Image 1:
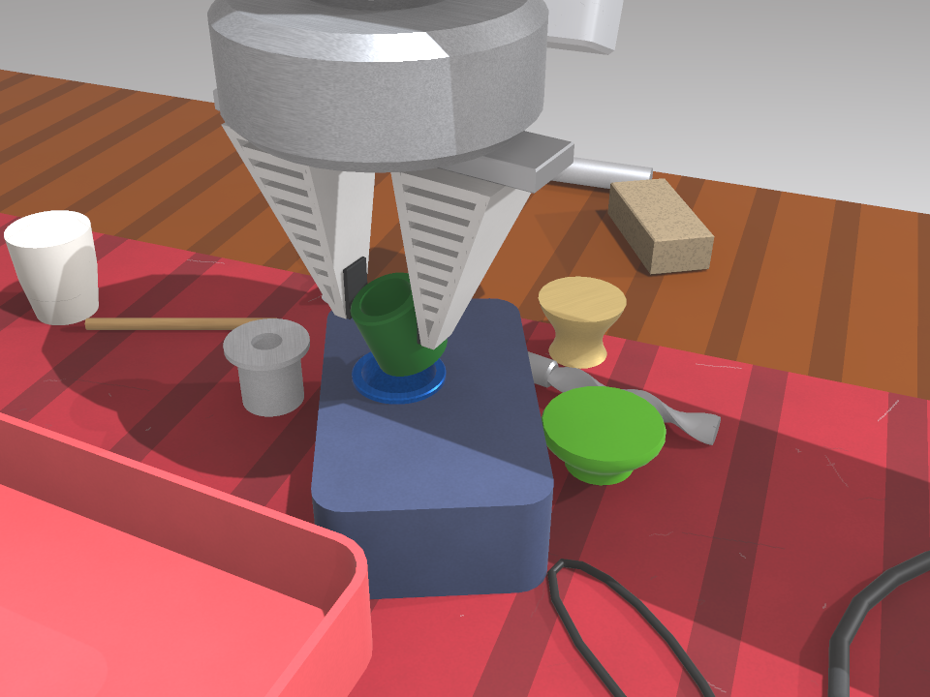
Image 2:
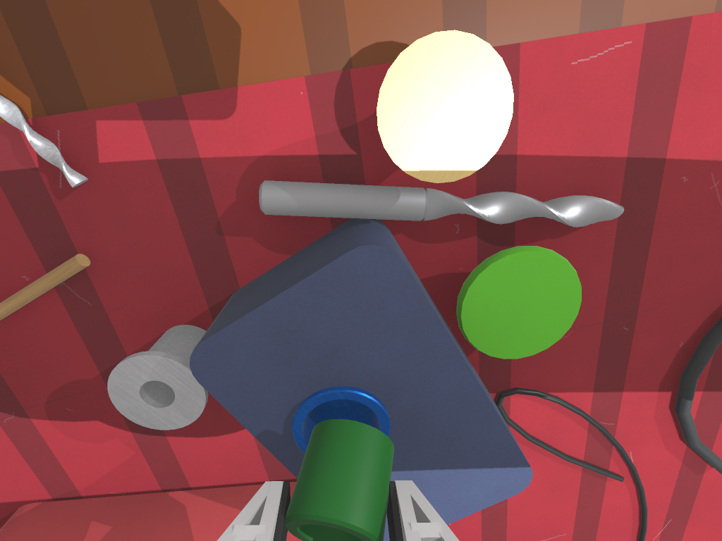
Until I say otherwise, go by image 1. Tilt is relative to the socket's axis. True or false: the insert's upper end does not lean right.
true
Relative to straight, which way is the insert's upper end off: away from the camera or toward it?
Its upper end is off toward the camera.
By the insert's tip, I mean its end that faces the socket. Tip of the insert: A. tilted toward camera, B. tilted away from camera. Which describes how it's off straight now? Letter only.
B
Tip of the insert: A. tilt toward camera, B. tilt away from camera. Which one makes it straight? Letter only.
A
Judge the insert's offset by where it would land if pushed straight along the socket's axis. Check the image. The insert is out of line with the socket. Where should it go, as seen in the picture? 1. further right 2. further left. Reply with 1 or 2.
2
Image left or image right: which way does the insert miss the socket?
Image right
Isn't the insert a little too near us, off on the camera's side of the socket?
No
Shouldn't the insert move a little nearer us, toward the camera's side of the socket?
Yes
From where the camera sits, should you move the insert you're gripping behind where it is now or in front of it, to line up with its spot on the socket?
In front
